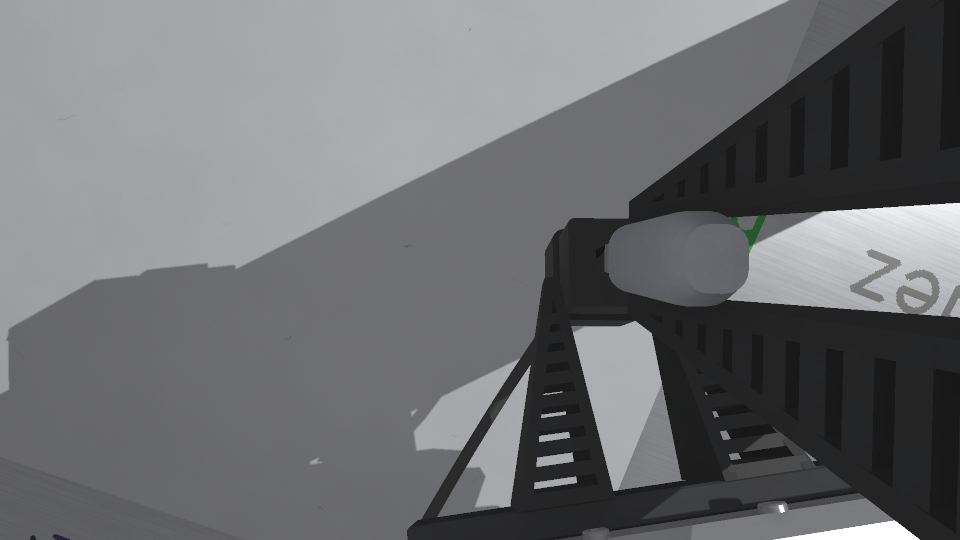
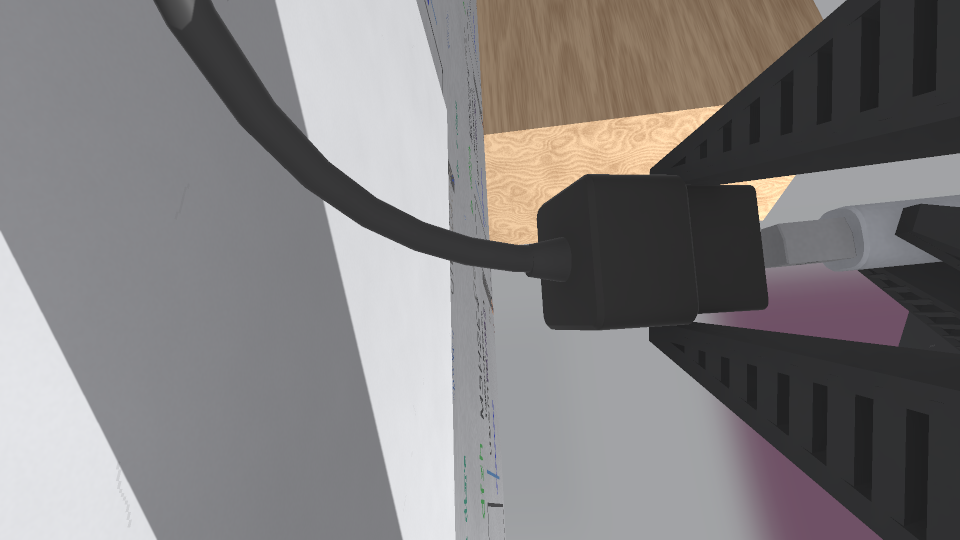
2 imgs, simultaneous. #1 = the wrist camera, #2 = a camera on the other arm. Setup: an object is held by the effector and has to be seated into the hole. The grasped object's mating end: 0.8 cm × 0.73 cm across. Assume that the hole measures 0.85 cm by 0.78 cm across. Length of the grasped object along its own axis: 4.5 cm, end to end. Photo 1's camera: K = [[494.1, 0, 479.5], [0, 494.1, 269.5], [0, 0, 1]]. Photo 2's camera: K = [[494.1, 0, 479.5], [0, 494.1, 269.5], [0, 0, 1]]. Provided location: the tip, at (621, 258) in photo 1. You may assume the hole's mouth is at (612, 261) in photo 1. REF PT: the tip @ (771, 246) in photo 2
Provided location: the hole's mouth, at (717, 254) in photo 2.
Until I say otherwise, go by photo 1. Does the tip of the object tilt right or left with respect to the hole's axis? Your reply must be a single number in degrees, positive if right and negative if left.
2

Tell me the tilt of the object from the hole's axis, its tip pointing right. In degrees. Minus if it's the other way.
2

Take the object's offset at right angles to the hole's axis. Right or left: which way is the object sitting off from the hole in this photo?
left

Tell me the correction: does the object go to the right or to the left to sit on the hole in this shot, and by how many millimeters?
To the right, 1.0 millimeters

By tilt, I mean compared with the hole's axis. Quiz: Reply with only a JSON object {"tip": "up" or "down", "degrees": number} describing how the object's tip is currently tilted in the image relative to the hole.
{"tip": "up", "degrees": 14}

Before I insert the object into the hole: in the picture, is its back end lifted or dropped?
Dropped

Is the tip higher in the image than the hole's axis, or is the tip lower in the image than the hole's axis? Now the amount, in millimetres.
Lower, 1.7 mm

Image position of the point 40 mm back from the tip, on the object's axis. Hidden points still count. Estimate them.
(699, 258)

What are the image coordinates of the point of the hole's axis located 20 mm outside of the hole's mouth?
(641, 237)

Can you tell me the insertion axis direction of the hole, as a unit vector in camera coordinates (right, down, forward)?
[-0.01, 0.21, 0.98]

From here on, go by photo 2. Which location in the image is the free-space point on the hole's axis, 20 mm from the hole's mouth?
(809, 251)

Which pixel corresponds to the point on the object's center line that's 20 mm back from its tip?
(882, 235)

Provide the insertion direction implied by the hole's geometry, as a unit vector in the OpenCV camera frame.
[-0.97, 0.03, -0.22]

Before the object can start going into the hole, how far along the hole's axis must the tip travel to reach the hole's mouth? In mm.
10.2 mm

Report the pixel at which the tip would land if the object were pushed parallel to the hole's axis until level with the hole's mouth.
(722, 247)

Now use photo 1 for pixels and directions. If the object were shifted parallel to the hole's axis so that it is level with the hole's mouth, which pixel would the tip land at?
(609, 268)

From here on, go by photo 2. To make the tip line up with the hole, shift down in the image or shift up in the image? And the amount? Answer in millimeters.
Down, 1.2 mm
